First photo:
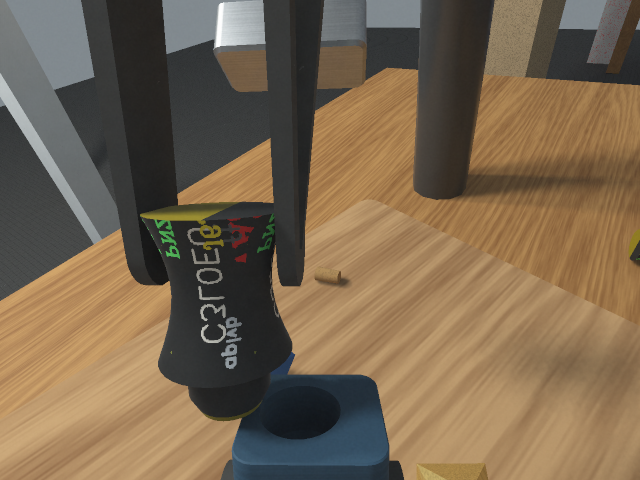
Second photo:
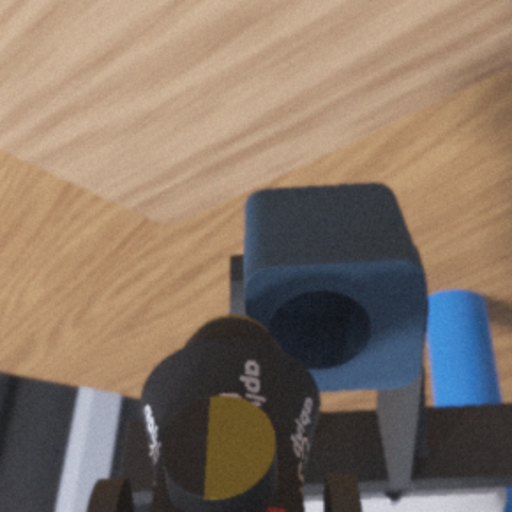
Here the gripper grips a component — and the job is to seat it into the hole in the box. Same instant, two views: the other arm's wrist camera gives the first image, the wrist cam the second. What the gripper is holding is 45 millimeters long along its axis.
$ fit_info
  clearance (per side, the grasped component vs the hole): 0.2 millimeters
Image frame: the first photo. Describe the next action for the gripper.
Move the component 15.7 mm right and 3.4 mm closer to the camera. Then guide it straight in.
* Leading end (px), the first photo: (231, 400)
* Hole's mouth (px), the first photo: (300, 409)
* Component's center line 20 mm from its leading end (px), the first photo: (225, 321)
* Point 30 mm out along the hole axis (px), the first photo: (296, 288)
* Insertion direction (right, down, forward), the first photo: [0.02, 0.98, 0.21]
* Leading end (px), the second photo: (232, 344)
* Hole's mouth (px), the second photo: (319, 331)
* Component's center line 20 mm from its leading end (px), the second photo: (229, 445)
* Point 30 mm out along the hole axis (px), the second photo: (341, 489)
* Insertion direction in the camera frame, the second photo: [0.00, -0.40, 0.91]
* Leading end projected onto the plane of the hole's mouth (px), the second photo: (232, 335)
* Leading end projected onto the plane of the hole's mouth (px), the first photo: (232, 409)
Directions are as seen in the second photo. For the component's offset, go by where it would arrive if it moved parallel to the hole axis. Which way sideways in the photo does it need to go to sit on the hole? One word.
right
